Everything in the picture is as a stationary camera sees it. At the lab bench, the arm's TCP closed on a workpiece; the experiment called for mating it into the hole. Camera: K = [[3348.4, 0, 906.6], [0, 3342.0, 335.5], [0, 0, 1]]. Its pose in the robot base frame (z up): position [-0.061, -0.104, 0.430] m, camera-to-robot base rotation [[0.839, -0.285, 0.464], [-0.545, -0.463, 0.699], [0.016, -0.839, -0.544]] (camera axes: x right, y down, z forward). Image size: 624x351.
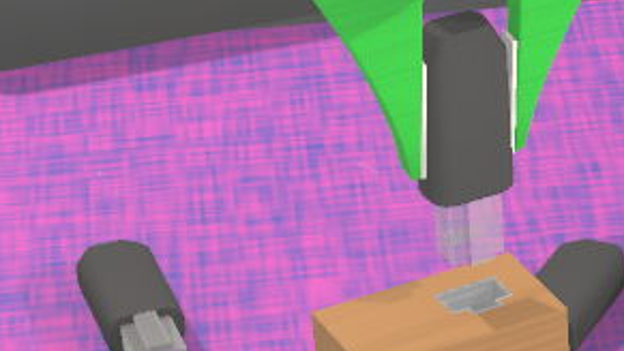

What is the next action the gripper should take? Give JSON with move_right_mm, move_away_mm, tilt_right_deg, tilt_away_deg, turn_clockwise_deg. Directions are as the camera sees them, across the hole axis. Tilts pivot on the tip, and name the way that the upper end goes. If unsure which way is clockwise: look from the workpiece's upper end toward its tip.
{"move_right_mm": 0.0, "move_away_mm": 0.1, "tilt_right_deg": 0, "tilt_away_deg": 0, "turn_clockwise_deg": 0}
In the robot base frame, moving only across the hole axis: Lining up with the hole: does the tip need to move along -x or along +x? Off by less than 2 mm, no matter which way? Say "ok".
ok
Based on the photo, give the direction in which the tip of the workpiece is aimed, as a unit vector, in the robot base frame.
[0.00, 0.00, -1.00]
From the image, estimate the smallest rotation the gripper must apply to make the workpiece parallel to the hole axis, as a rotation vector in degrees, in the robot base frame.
[0, 0, 0]
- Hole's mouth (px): [473, 295]
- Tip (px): [470, 252]
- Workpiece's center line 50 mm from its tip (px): [456, 30]
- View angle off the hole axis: 58 degrees
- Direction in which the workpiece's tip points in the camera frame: [-0.02, 0.84, 0.54]
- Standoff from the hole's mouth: 10.3 mm
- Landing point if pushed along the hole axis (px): [473, 295]
